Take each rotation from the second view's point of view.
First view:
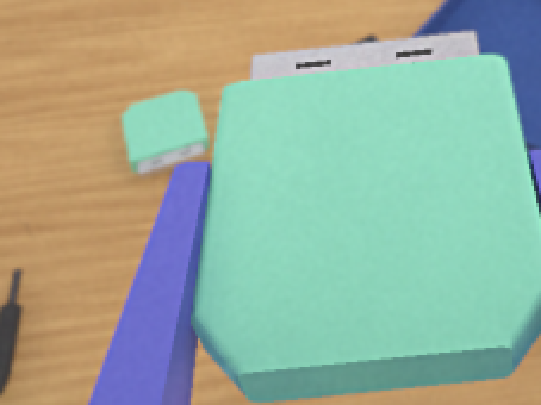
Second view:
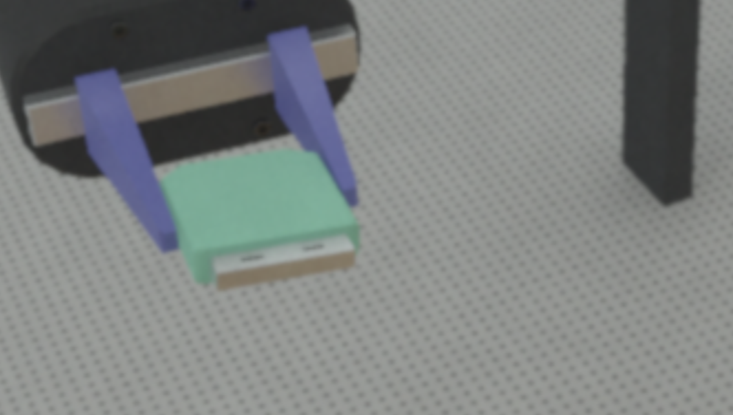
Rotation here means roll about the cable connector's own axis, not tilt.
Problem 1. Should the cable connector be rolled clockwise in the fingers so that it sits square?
No
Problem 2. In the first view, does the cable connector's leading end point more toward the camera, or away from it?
Away
